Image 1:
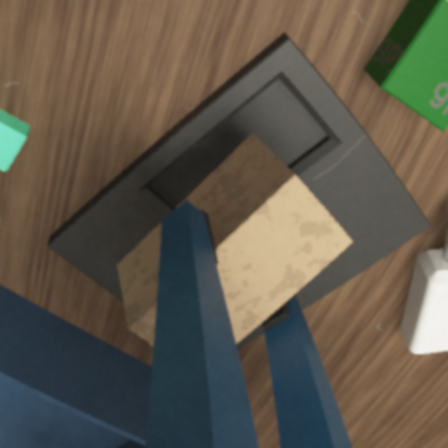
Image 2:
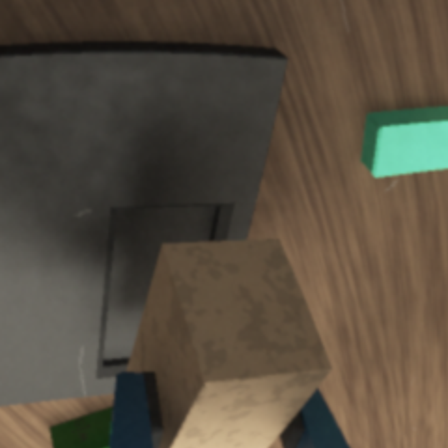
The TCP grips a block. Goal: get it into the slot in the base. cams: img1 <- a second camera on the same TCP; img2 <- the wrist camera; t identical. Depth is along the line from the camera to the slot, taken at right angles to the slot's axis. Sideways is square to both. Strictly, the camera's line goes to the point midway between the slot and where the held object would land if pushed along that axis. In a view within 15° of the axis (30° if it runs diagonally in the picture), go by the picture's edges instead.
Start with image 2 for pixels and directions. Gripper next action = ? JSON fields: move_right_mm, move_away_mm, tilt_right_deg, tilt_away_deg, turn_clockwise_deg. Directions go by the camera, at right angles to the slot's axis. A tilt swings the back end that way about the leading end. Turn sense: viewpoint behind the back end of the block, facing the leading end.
{"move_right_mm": -5.1, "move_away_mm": 9.6, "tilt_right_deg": 5, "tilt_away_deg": -12, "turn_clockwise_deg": 0}

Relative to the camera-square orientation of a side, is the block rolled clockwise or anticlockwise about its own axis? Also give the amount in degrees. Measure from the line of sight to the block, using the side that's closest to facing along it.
clockwise, 23°
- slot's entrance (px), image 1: (239, 166)
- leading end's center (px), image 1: (212, 227)
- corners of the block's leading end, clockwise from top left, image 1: (116, 264), (252, 132), (306, 191), (176, 310)
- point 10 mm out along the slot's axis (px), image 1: (243, 186)
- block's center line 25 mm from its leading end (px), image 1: (241, 280)
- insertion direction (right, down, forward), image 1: [0.09, -0.65, 0.76]
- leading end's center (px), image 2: (192, 316)
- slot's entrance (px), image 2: (159, 298)
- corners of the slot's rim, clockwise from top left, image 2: (119, 215), (224, 210), (190, 364), (103, 373)
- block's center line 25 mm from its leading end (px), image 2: (226, 429)
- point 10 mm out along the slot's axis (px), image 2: (171, 328)
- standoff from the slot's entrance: 18.0 mm
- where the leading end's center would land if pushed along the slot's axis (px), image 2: (167, 260)
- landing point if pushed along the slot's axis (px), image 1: (207, 188)

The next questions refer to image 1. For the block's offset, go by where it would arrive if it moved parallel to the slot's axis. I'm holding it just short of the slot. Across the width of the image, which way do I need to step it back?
To the right.
